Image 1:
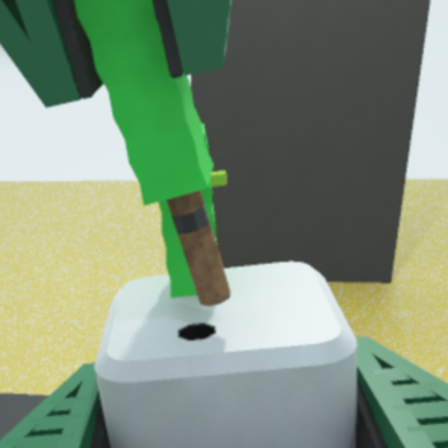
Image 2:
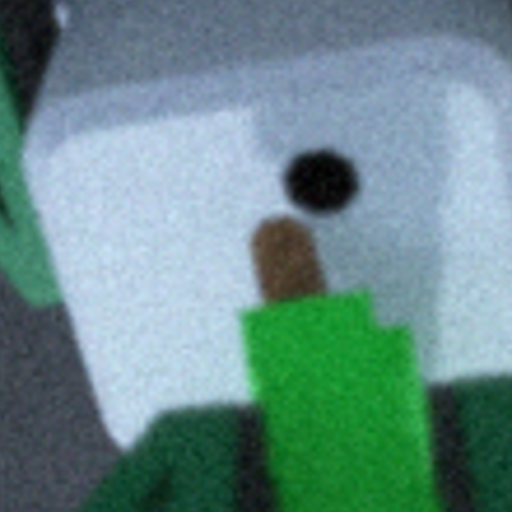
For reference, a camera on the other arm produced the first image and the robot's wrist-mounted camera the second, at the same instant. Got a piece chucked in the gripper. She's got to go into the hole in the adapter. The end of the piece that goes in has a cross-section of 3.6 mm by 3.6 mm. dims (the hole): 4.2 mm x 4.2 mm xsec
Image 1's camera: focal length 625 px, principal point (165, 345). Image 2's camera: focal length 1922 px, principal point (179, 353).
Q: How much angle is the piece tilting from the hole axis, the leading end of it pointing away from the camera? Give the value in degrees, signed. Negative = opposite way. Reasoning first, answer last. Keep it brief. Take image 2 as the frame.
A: If it were straight, the piece would be seen about 33° from end-on
It's seen about 30° from end-on
Its rear end leans 33 - 30 = 3° towards the camera, so its leading end points away from the camera
Final answer: +3
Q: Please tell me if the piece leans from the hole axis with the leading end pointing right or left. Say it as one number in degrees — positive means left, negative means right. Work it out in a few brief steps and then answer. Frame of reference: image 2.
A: Leading end at (280, 241)
20 mm back along its center line: (330, 441)
If it were straight, that would be at (257, 459)
The difference has a component of 70.7 px right
At about 20.3 px/mm, that's 70.7 / 20.3 = 3.5 mm
Its rear end leans asin(3.5 / 20) = 10° that way, so its leading end points left
Final answer: +10
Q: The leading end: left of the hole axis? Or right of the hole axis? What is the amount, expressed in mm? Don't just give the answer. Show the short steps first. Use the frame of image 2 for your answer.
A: Leading end at (280, 241), hole at (321, 182)
Gap along the axis ≈ 3.2 mm
Pushed straight in, it lands at (283, 212)
Its miss has a component of 35.0 px left
Scale that way ≈ 17.01 px/mm
Offset = 35.0 / 17.01 = 2.1 mm
Final answer: left, 2.1 mm
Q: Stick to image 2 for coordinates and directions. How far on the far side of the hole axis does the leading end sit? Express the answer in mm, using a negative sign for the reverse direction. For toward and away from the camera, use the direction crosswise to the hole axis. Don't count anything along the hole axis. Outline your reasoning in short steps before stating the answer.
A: Image 2: leading end at (280, 241), hole at (321, 182)
Image 1: leading end at (215, 298), hole at (196, 331)
Let g be the gap along the axis, d the offset away from image 2's camera, and s the offset to the right in image 2
s ≈ -2.1 mm
In image 2 it looks 3.6 mm out along the axis: 0.51 g + 0.86 d + 0.02 s = 3.6
In image 1 it looks 3.6 mm out along the axis: 0.9 g + 0.42 d + 0.14 s = 3.6
Solving: g = 3.2 mm, d = 2.3 mm
Final answer: +2.3
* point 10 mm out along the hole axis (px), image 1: (187, 250)
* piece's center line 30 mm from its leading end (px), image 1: (129, 24)
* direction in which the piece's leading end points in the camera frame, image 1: [0.31, 0.84, 0.44]
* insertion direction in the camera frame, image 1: [0.13, 0.88, 0.45]
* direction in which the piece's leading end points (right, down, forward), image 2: [-0.08, -0.54, 0.84]
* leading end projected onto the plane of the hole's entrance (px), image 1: (218, 323)
